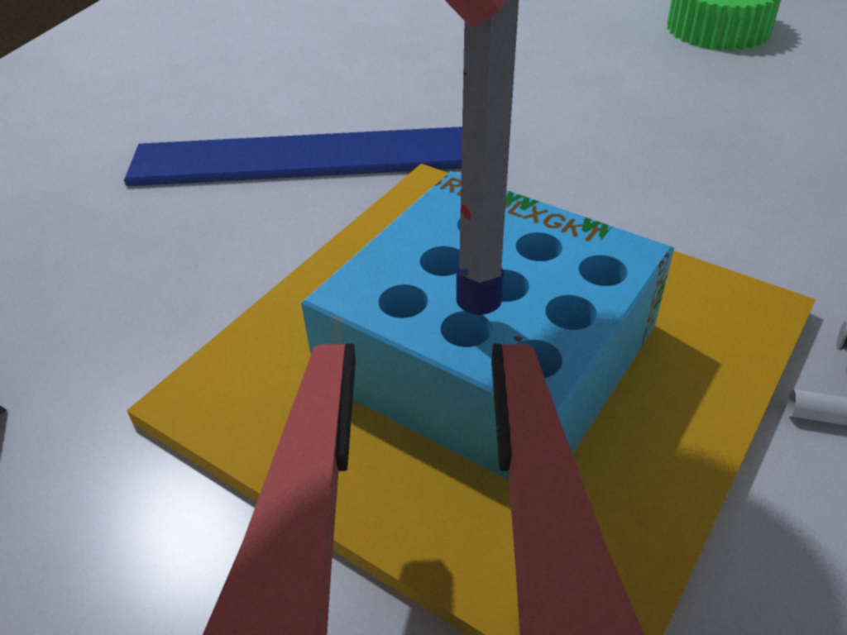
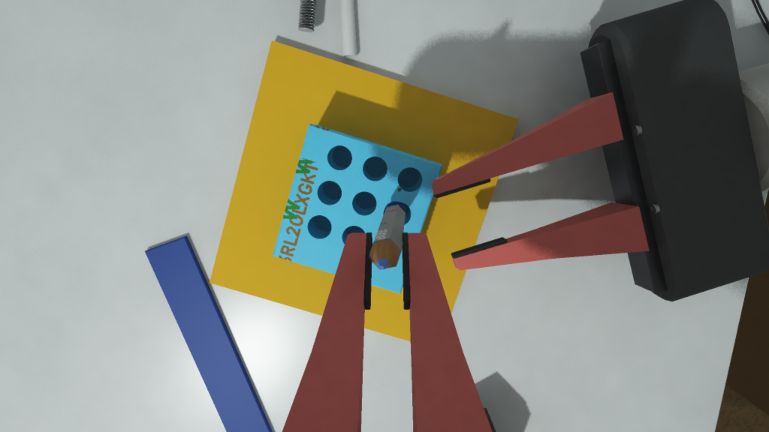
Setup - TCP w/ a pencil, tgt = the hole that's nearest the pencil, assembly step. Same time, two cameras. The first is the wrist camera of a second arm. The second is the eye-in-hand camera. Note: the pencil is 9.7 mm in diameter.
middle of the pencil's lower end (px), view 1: (478, 303)
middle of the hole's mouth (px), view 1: (466, 328)
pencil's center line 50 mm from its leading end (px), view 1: (488, 77)
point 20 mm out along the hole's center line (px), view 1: (467, 256)
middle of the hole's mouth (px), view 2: (399, 214)
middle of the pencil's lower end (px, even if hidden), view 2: (395, 211)
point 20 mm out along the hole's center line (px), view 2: (400, 221)
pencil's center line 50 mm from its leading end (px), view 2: (389, 233)
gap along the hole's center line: 6.3 mm
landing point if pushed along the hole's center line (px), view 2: (394, 209)
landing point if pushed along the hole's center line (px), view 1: (478, 324)
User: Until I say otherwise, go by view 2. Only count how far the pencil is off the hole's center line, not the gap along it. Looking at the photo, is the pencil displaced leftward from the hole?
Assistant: Yes
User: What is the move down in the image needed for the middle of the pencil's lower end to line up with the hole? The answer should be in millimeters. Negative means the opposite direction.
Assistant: 2.2
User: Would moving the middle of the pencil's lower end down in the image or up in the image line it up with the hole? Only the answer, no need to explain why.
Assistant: down
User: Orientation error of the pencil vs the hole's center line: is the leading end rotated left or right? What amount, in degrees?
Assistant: right, 3°
